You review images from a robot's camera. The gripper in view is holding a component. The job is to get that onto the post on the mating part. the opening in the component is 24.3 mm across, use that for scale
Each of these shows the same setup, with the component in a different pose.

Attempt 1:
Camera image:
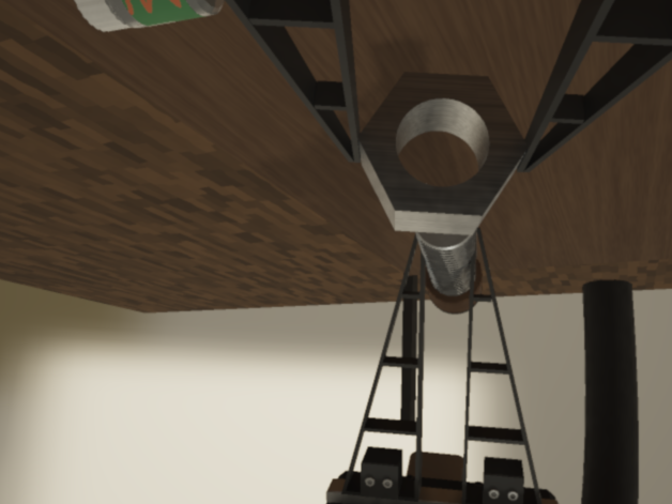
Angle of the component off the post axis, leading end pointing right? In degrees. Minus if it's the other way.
-7
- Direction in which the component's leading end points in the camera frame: [0.03, 0.18, 0.98]

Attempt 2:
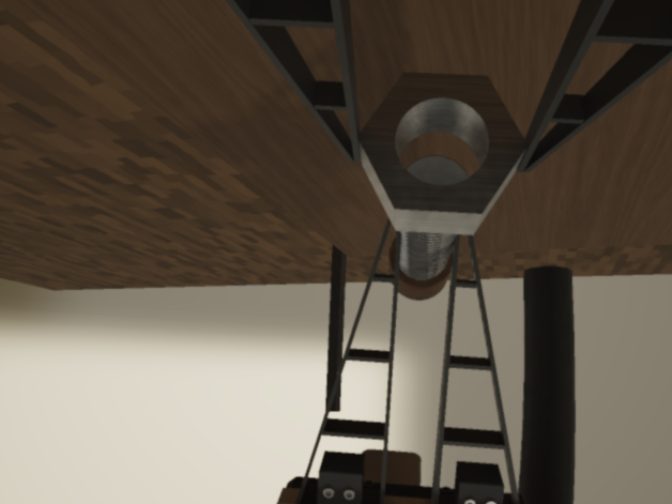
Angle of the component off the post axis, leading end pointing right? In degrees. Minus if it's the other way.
1
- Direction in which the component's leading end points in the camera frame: [0.04, 0.21, 0.98]

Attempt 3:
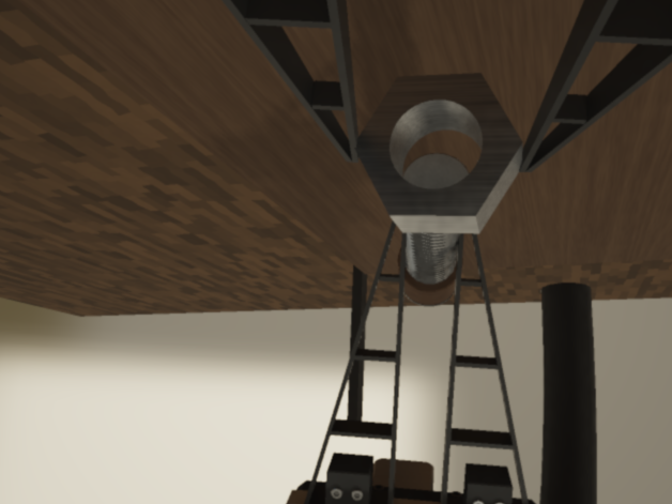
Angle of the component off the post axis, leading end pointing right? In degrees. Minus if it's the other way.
8
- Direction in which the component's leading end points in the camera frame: [0.21, 0.16, 0.96]

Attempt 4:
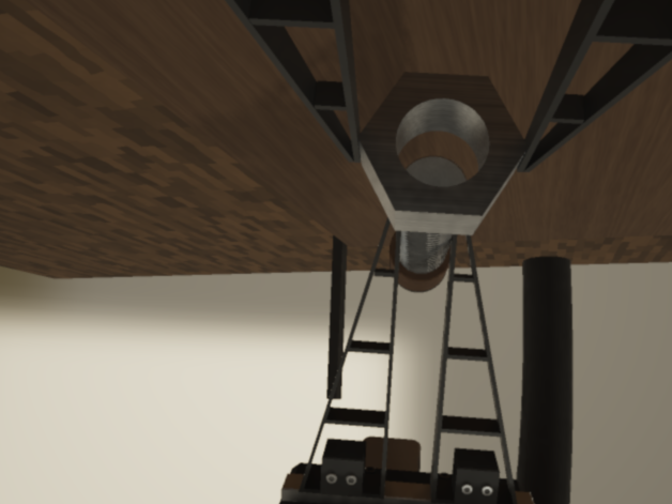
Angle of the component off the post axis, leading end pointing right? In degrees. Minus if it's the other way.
0
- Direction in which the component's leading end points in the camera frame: [0.03, 0.18, 0.98]

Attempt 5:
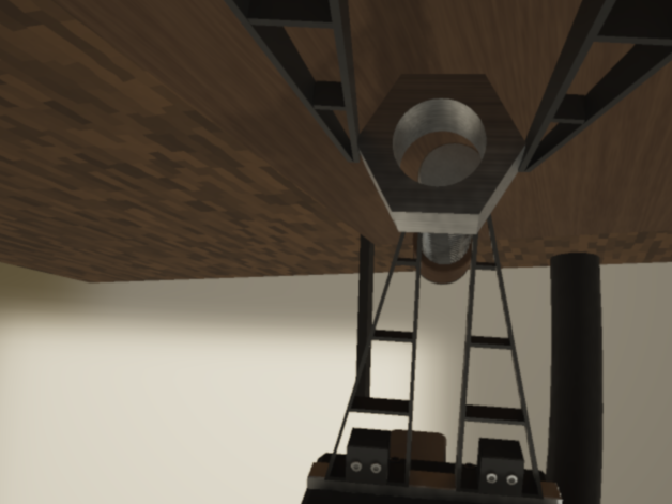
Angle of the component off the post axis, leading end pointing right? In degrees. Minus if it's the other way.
3
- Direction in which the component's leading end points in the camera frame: [0.13, 0.19, 0.97]

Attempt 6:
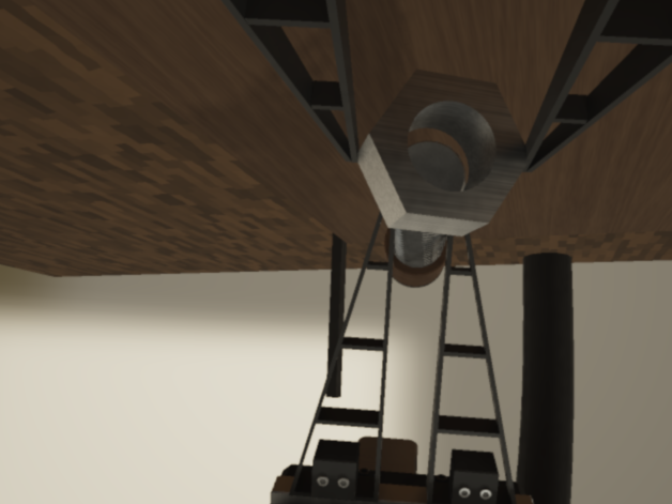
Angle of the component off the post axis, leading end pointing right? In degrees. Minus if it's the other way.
-14
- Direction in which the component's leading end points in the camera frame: [-0.21, 0.11, 0.97]

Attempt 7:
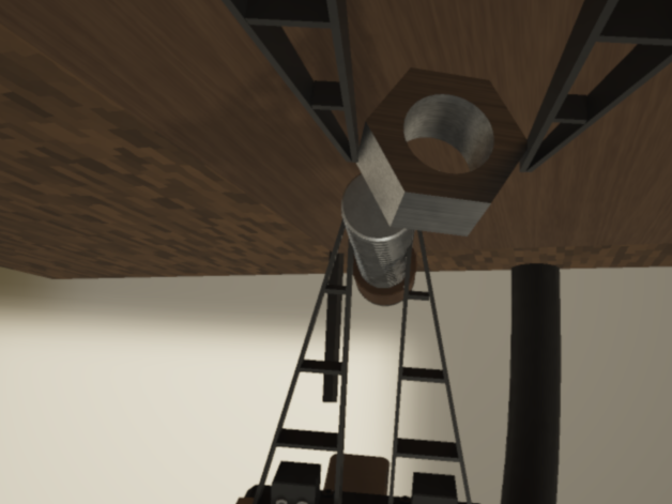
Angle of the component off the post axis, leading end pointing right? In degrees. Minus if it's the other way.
-10
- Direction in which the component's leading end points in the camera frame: [-0.16, 0.36, 0.92]
